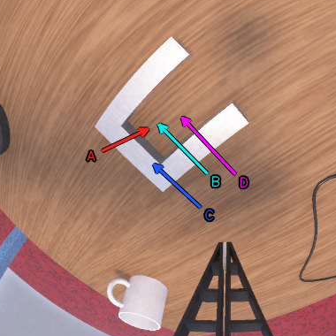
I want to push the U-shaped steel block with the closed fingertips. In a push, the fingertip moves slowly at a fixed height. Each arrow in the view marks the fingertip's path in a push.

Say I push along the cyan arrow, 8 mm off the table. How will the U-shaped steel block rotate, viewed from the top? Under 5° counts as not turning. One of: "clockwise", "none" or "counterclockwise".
none
